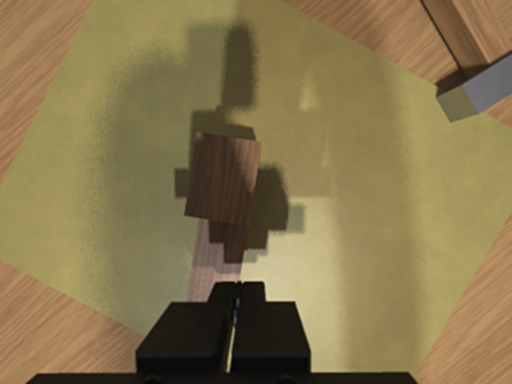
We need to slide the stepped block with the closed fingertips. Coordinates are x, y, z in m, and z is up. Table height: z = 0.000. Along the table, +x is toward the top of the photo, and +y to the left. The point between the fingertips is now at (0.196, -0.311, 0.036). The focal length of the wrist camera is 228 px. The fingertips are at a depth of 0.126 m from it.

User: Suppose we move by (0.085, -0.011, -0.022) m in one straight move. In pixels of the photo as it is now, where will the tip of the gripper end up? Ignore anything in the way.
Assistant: (259, 144)

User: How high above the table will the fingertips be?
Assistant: 0.014 m

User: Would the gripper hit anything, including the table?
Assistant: Yes.
